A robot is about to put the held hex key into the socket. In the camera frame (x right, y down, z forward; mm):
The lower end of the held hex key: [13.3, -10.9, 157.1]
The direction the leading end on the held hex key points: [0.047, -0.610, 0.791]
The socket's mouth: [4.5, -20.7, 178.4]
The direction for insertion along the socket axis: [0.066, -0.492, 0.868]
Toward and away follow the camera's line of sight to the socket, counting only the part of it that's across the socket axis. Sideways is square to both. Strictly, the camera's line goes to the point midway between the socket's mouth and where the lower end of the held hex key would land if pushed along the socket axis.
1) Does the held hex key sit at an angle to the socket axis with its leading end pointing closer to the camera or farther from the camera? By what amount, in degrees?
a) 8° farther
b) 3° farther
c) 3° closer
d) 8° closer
d

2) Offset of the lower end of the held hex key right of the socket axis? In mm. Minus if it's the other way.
10

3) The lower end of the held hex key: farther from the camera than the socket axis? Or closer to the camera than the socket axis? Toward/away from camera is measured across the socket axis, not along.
Closer

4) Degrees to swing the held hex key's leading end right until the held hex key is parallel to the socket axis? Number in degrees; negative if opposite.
1
